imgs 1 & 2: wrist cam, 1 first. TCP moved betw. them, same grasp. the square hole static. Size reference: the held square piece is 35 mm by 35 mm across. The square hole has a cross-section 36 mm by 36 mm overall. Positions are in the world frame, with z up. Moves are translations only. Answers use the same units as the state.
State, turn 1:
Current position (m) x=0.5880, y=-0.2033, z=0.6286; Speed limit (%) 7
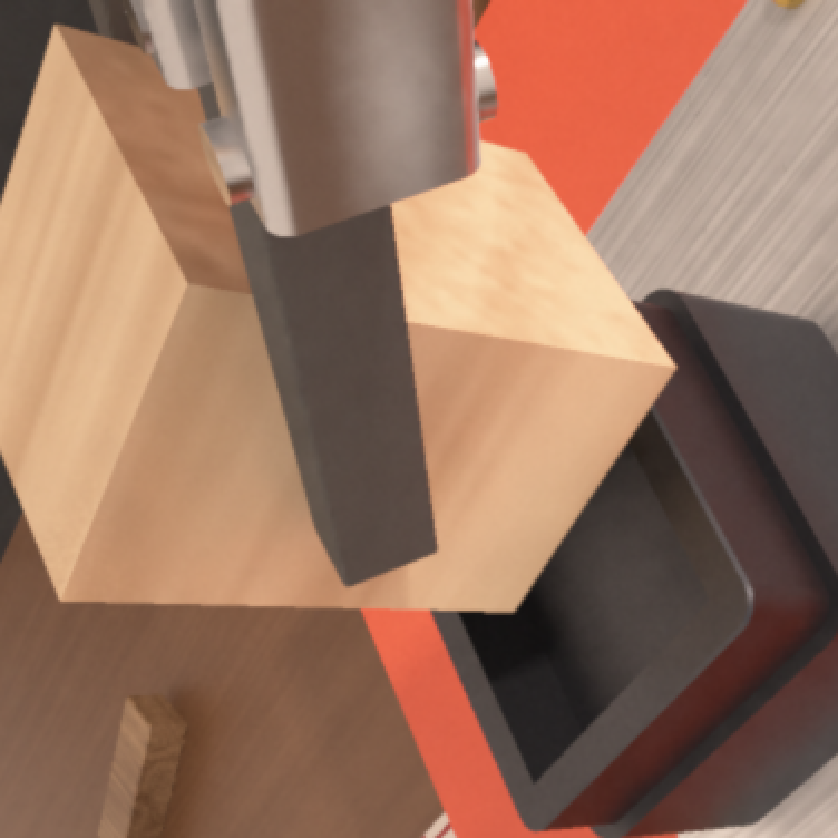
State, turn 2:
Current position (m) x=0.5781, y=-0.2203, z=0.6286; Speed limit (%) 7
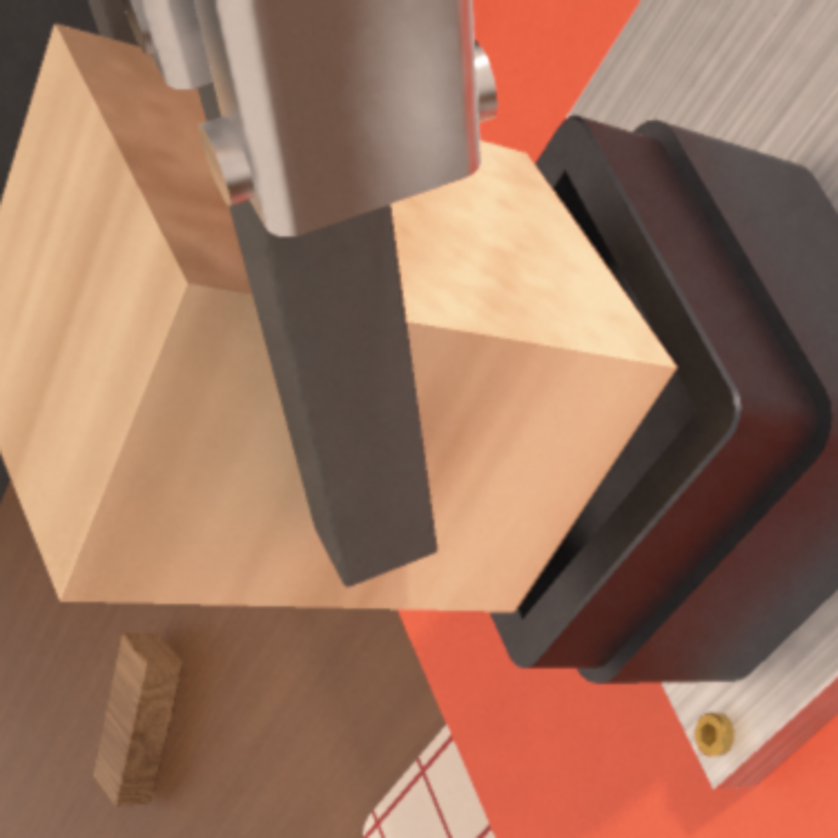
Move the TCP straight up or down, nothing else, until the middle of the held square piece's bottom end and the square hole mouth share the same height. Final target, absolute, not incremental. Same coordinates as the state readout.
x=0.5781, y=-0.2203, z=0.6217
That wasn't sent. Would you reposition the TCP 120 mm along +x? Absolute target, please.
x=0.6981, y=-0.2203, z=0.6286
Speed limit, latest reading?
7%
